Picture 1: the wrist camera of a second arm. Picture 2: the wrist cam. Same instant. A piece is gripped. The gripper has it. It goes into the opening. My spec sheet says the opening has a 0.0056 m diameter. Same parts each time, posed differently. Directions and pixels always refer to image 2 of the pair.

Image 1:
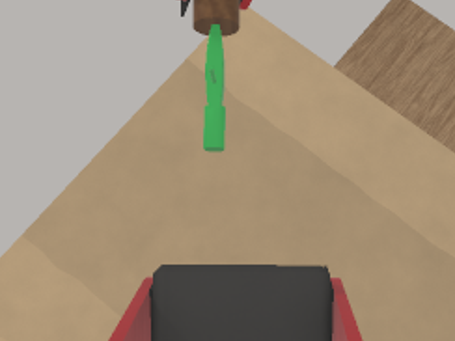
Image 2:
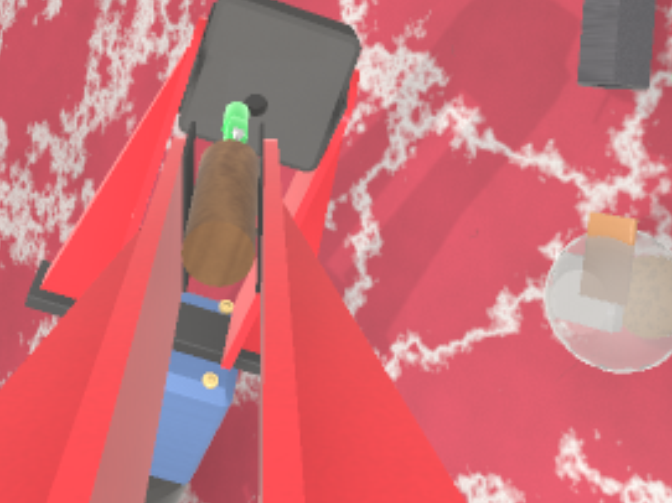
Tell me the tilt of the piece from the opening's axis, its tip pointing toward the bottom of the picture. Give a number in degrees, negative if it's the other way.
-4
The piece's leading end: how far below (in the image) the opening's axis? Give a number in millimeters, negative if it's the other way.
-7
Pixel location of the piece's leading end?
x=237, y=112
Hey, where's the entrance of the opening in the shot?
x=255, y=105
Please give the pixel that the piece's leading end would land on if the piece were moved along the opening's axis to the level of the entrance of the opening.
x=240, y=78

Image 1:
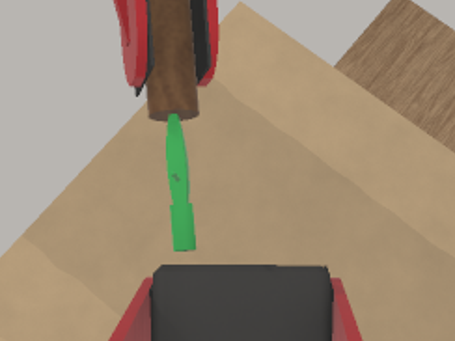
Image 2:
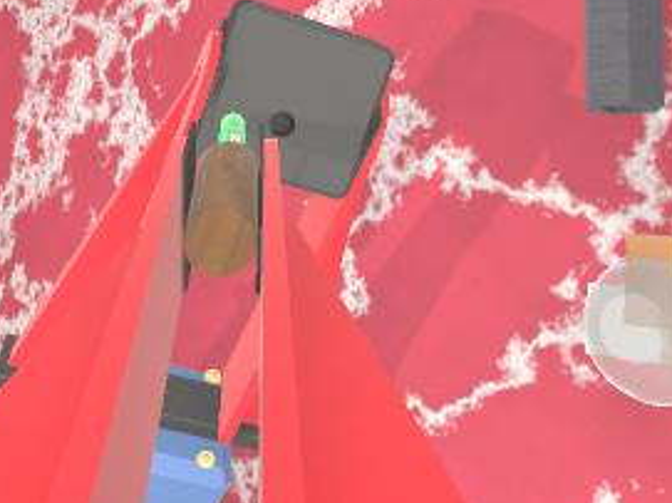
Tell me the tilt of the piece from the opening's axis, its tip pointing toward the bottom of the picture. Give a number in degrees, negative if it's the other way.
-6
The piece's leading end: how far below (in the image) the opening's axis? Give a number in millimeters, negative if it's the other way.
-1
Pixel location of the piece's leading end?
x=233, y=124
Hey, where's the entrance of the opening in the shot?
x=282, y=124
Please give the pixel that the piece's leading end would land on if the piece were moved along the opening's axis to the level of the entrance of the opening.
x=231, y=120
